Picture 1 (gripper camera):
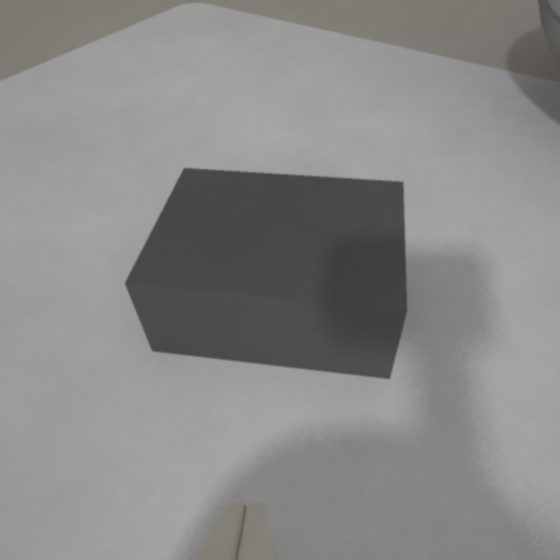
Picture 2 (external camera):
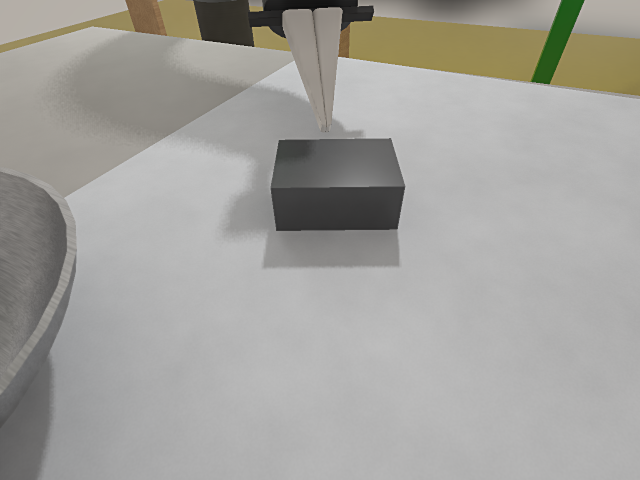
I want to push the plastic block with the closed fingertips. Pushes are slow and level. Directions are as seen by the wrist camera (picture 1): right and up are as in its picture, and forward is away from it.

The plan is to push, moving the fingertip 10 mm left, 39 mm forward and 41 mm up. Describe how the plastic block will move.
It slides, and turns clockwise by about 15° (seen from above).
